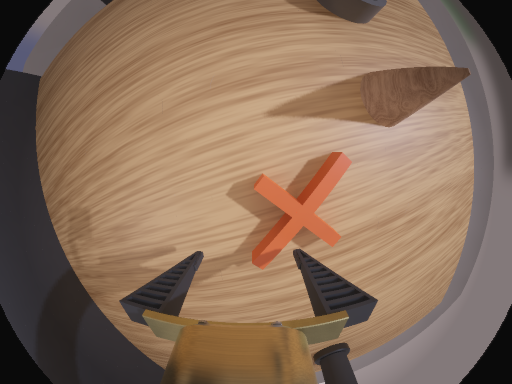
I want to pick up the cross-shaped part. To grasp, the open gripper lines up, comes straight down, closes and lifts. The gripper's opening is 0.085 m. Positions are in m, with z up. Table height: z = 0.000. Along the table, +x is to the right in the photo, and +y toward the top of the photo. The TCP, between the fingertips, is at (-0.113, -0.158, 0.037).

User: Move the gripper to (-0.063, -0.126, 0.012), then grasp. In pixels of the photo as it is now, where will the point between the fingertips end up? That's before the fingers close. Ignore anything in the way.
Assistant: (296, 212)

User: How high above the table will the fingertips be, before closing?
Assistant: 0.012 m

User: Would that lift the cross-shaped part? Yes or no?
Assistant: Yes

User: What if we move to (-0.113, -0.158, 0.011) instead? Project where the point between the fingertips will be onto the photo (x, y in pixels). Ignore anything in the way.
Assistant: (248, 241)

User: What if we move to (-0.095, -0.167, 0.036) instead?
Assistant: (266, 261)
